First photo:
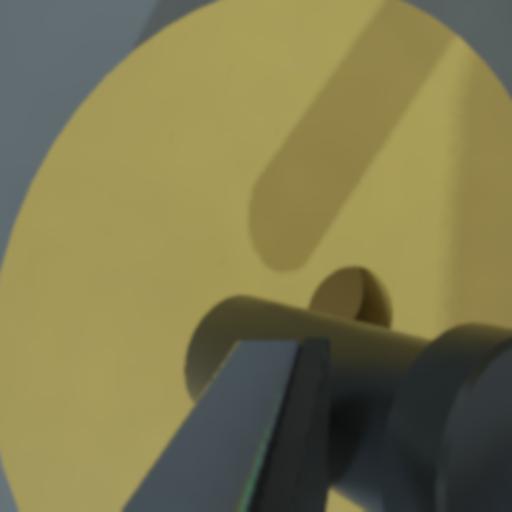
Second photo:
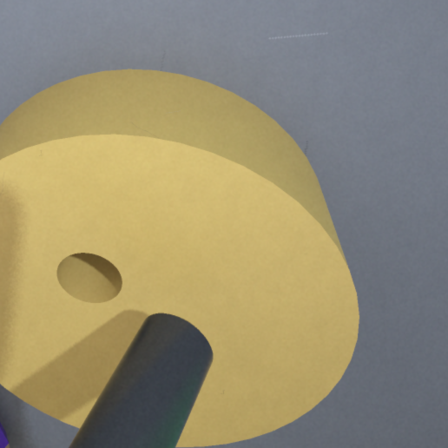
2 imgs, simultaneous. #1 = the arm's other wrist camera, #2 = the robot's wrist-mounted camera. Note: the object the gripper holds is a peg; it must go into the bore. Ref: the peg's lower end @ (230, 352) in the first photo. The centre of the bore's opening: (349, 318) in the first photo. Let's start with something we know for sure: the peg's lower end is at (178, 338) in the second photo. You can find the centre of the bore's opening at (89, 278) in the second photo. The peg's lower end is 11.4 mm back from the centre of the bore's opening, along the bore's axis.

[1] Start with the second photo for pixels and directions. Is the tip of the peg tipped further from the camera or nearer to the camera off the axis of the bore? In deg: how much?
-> 1.3° nearer
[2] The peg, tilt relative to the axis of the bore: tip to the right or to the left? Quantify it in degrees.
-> 19.2° right
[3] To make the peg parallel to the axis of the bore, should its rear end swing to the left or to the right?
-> right
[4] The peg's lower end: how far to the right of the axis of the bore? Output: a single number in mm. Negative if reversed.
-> 17.3
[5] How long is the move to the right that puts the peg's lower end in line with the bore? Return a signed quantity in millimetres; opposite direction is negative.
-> -17.3
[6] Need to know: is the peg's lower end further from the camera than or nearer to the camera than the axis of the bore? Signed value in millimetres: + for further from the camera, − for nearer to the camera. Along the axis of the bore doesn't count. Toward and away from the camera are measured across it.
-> -1.0
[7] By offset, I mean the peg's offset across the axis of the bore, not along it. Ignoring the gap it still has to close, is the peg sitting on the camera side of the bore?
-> Yes
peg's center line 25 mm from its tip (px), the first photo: (314, 386)
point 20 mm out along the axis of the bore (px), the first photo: (373, 345)
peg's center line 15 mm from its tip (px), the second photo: (144, 405)
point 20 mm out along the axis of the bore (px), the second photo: (71, 361)
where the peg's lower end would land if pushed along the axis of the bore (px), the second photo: (179, 291)
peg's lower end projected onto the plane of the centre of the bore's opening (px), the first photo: (229, 335)
